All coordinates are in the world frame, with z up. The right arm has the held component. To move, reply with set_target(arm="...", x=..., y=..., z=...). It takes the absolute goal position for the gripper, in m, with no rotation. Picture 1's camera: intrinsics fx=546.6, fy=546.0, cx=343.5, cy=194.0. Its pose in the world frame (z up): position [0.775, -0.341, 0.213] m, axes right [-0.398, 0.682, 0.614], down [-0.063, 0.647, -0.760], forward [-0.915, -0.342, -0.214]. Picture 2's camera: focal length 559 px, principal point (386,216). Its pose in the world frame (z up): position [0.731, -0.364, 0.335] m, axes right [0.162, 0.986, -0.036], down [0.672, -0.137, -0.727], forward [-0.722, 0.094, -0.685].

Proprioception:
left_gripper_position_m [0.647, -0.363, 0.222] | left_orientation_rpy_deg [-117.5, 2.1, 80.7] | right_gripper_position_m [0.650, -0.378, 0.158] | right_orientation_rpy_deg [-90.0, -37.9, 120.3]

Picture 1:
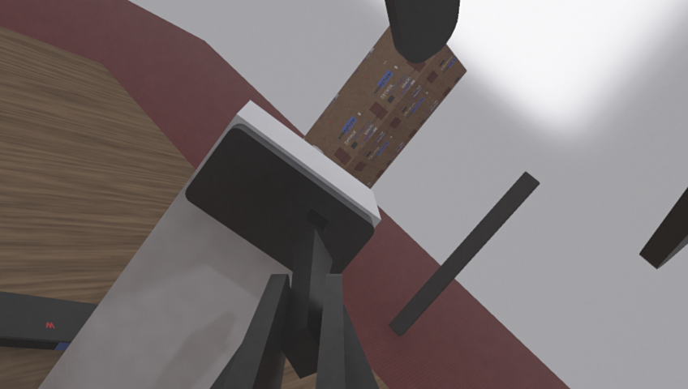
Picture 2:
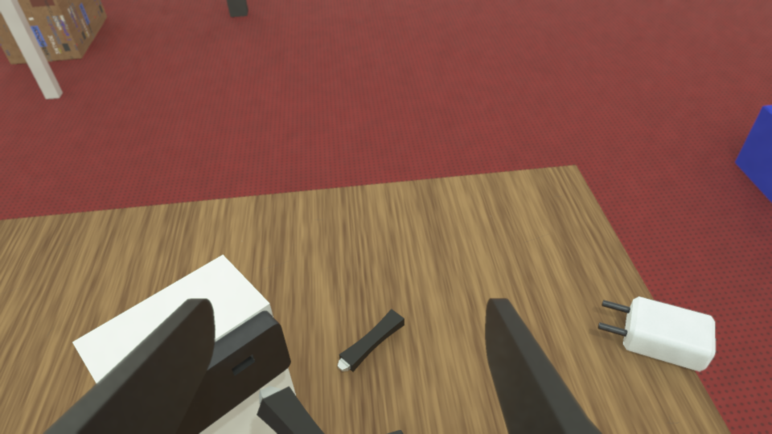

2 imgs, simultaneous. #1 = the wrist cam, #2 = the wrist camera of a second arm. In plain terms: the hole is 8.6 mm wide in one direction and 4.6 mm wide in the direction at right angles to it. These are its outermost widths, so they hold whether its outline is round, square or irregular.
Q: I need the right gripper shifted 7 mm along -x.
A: set_target(arm="right", x=0.643, y=-0.378, z=0.158)
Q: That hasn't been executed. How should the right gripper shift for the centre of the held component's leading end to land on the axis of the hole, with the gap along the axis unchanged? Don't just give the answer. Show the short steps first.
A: Now at [0.650, -0.378, 0.158]
Move by [0.000, 0.000, 0.003]
x: 0.650 + 0.000 = 0.650
y: -0.378 + 0.000 = -0.378
z: 0.158 + 0.003 = 0.161
Answer: set_target(arm="right", x=0.650, y=-0.378, z=0.161)
